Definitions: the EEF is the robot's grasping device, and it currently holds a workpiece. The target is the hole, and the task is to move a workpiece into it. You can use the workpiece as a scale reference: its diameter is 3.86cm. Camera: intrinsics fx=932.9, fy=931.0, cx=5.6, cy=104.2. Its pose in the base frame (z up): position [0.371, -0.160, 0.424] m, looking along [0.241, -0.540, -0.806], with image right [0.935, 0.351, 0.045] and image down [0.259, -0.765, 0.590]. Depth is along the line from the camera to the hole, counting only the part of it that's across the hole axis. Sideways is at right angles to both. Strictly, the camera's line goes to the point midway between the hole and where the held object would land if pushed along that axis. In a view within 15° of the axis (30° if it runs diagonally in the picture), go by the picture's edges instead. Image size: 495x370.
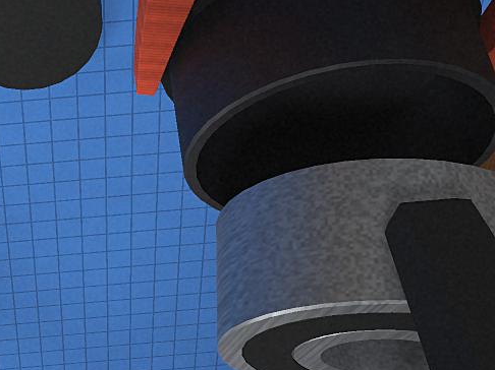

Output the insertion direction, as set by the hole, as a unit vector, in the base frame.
[-0.09, 0.32, -0.94]
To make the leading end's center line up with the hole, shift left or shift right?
left
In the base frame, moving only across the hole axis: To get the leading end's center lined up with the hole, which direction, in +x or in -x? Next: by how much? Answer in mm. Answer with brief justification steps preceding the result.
Move right ≈ -1.6 mm, along [0.72, 0.68, 0.16]
Move away from the camera ≈ 2.9 mm, along [0.69, -0.66, -0.29]
x: -1.6 × 0.72 + 2.9 × 0.69 = 0.8 mm
So: +x, 0.8 mm
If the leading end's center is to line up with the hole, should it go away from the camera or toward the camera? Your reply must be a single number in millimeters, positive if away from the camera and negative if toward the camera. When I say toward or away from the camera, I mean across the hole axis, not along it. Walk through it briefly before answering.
Leading end at (373, 229), hole at (340, 155)
Gap along the axis ≈ 12.9 mm
Pushed straight in, it lands at (350, 142)
Its miss has a component of 10.8 px toward the camera
Scale that way ≈ 3.65 px/mm
Offset = 10.8 / 3.65 = 3.0 mm
So: 3.0
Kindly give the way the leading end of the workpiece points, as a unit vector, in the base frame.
[0.00, 0.42, -0.91]
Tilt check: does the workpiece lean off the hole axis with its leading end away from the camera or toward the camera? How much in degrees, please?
toward, 1 degree
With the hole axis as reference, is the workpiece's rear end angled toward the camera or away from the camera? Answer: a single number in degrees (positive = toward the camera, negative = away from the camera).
-1
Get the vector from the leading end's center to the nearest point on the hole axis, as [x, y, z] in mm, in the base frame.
[0.9, -3.0, -1.1]
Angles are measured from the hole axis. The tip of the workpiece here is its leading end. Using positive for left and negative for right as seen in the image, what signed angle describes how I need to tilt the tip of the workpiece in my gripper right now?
8°
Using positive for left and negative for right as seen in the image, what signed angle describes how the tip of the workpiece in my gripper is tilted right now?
-8°
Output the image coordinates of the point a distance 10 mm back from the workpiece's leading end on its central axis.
(381, 306)
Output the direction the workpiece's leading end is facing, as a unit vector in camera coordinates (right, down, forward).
[0.10, -0.86, 0.50]
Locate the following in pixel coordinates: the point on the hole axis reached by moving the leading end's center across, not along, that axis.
(362, 241)
